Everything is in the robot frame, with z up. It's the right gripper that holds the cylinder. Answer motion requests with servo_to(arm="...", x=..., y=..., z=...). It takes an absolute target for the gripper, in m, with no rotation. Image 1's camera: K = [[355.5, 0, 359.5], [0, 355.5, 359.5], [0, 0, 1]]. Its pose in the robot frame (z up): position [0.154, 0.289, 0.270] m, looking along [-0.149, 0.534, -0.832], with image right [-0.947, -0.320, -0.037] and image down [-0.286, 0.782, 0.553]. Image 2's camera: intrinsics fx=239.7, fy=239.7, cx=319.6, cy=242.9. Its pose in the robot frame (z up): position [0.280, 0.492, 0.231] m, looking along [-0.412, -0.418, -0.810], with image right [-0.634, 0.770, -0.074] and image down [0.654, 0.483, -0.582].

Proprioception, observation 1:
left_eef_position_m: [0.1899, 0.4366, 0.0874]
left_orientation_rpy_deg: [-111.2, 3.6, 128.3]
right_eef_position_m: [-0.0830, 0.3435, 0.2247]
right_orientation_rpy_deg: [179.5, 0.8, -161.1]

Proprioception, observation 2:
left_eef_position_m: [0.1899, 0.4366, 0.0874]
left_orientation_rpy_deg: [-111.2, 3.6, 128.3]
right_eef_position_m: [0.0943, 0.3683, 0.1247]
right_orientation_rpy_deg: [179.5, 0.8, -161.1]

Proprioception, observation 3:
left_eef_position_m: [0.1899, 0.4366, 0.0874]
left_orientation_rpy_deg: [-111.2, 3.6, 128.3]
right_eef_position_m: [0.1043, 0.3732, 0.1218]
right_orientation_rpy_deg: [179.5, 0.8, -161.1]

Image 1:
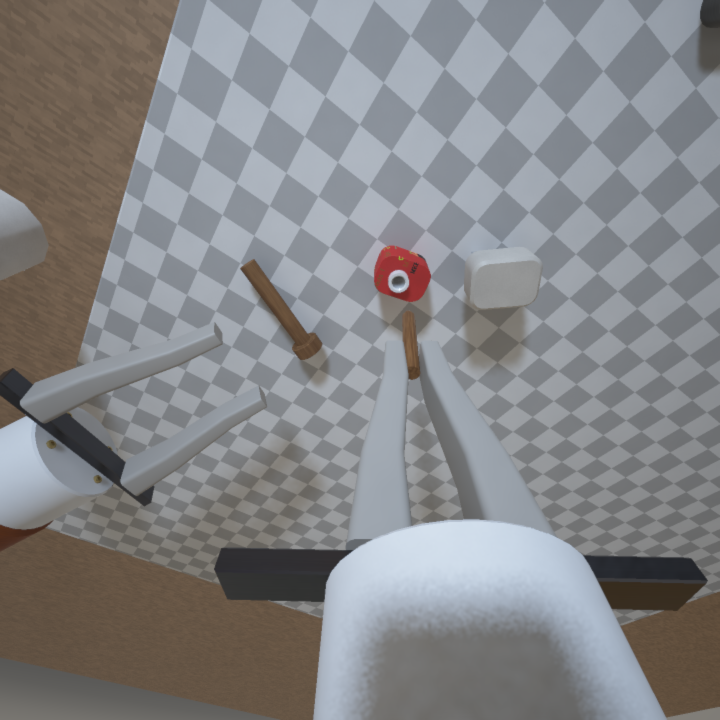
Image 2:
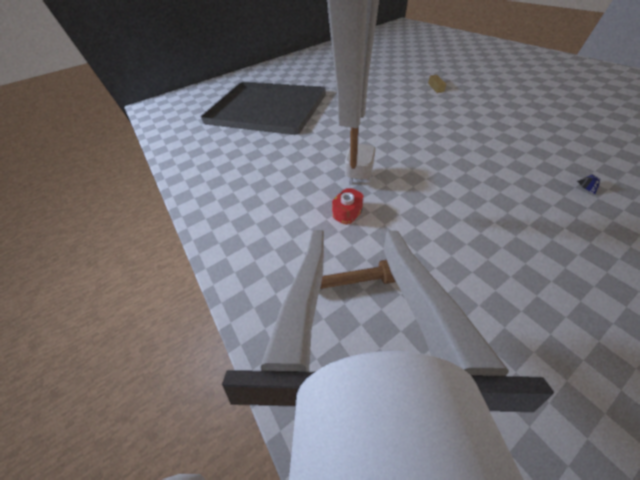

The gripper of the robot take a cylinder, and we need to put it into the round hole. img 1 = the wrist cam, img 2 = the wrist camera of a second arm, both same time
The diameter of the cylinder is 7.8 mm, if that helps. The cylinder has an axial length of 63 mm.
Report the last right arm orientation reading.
[179.5, 0.8, -161.1]
